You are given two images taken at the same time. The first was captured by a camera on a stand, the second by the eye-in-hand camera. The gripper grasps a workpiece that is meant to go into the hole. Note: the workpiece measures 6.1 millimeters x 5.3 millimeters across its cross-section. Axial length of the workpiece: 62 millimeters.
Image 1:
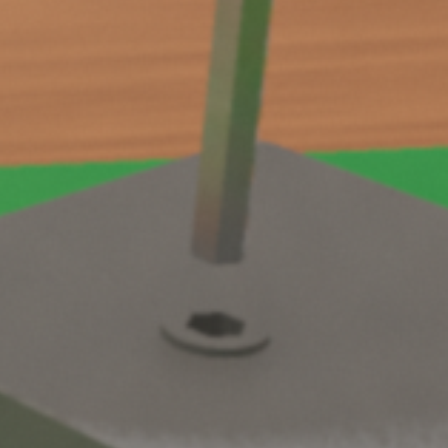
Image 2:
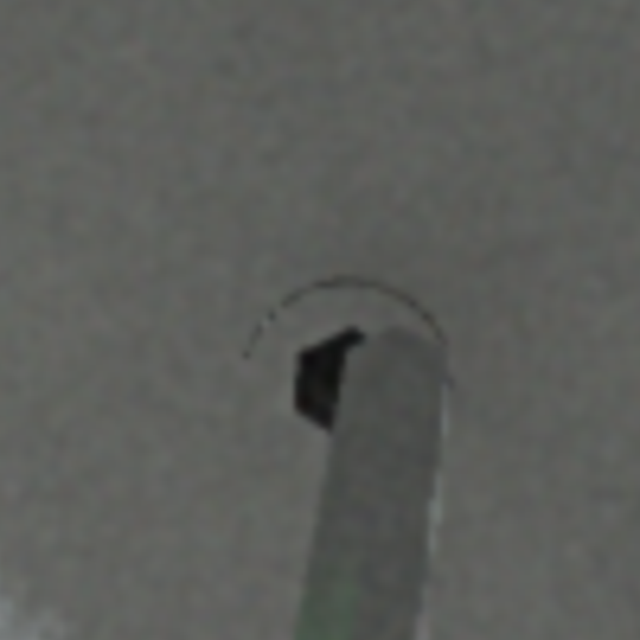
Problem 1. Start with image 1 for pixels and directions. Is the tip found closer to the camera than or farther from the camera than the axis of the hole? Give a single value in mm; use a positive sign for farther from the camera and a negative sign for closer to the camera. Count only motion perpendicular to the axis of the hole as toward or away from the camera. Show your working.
Image 1: tip at (217, 254), hole at (215, 324)
Image 2: tip at (398, 377), hole at (348, 385)
Let g be the gap along the axis, d the offset away from image 1's camera, and s the offset to the right in image 1
s ≈ -0.6 mm
In image 1 it looks 7.1 mm out along the axis: 0.91 g + 0.42 d = 7.1
In image 2 it looks 2.5 mm across the axis (right is positive): 0.78 d + 0.63 s = 2.5
Solving: g = 6.1 mm, d = 3.7 mm
=> 3.7

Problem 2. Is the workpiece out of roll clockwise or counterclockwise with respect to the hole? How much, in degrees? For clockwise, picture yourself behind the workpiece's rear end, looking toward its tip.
4 degrees counterclockwise

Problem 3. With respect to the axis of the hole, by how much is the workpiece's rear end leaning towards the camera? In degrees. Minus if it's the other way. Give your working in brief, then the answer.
Tip at (217, 254)
20 mm back along its center line: (237, 68)
If it were straight, that would be at (237, 65)
The difference has a component of 2.9 px closer to the camera
At about 3.21 px/mm, that's 2.9 / 3.21 = 0.9 mm
Its rear end leans asin(0.9 / 20) = 3° that way, so its tip points farther from the camera
=> 3

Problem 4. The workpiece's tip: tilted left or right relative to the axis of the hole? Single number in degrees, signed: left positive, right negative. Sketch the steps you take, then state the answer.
Tip at (217, 254)
20 mm back along its center line: (237, 68)
If it were straight, that would be at (237, 65)
The difference has a component of 0.6 px right
At about 10.38 px/mm, that's 0.6 / 10.38 = 0.1 mm
Its rear end leans asin(0.1 / 20) = 0° that way
=> 0
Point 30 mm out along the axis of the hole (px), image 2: (330, 599)
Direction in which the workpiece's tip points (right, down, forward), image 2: [0.07, -0.45, 0.89]
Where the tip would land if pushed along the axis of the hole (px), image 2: (400, 339)
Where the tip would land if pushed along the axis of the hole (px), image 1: (212, 308)

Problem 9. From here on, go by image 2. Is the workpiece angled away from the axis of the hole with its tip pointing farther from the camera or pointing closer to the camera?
Closer
